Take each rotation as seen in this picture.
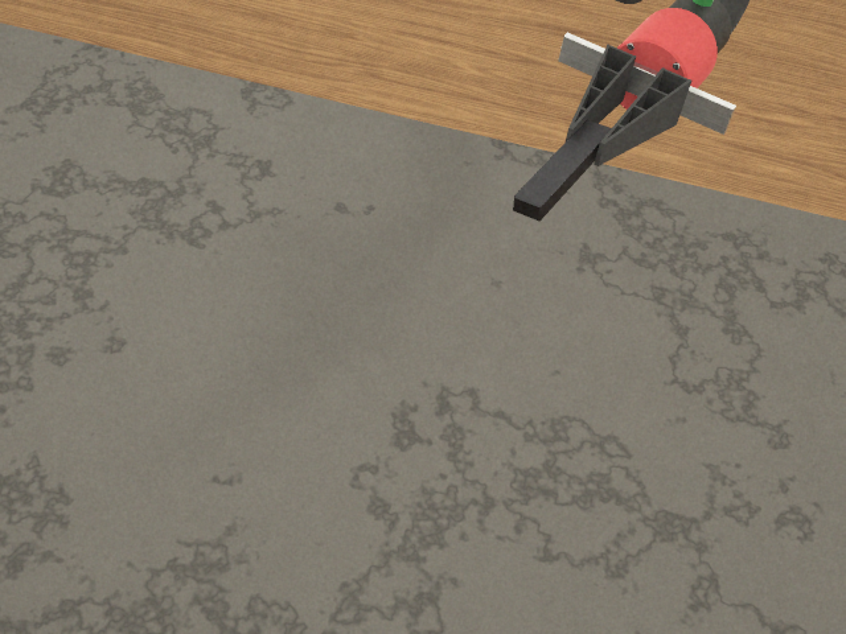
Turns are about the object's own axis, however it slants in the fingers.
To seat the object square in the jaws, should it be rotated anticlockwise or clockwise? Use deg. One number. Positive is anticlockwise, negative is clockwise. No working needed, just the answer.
-6
